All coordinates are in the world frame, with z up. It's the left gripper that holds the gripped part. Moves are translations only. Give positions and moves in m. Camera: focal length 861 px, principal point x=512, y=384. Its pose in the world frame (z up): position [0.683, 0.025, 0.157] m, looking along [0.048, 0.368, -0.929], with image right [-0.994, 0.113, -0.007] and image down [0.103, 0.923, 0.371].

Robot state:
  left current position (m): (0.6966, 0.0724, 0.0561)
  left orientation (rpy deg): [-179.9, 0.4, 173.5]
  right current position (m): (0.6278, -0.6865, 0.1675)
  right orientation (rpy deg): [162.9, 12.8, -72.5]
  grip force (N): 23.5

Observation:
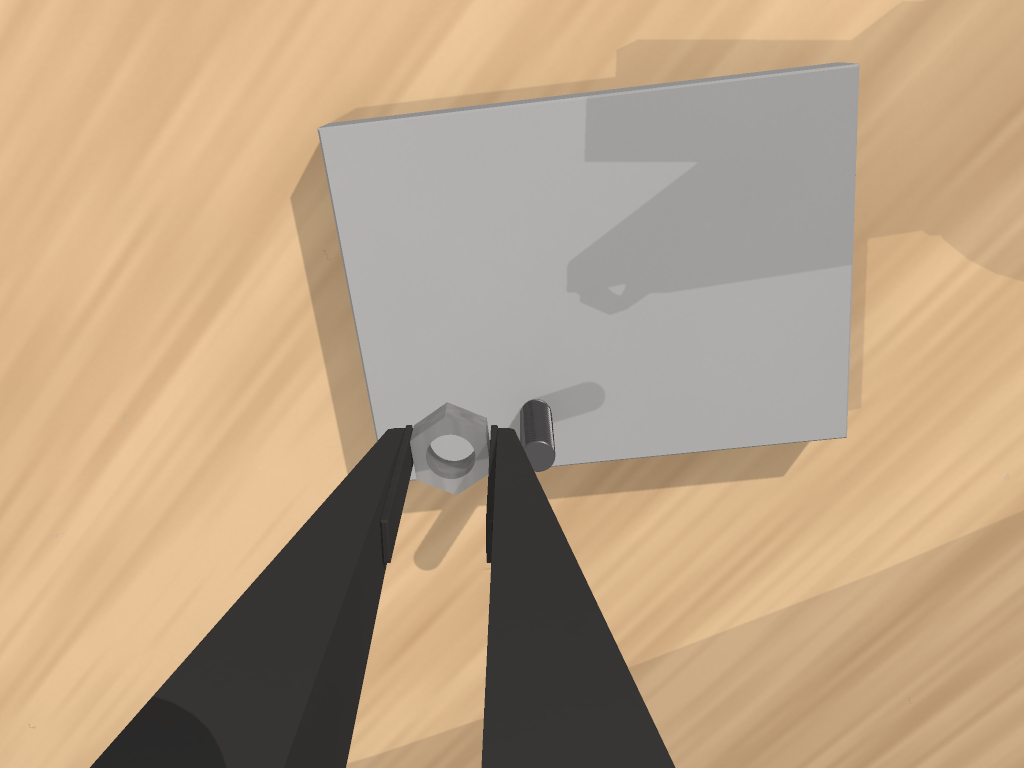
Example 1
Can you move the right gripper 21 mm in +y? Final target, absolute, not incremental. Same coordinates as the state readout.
(0.6278, -0.6655, 0.1675)
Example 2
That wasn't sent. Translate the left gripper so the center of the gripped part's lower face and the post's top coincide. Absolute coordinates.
(0.6865, 0.0891, 0.0304)
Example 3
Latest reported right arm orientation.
[162.9, 12.8, -72.5]
